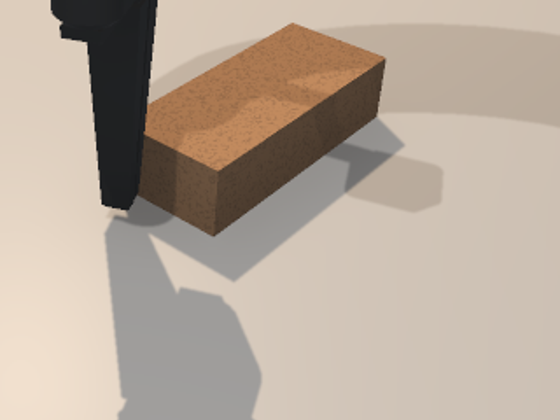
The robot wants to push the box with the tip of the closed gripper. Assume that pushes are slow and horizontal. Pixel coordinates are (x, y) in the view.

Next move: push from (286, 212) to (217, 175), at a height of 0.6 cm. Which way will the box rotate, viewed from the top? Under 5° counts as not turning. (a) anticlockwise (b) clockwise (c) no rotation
b
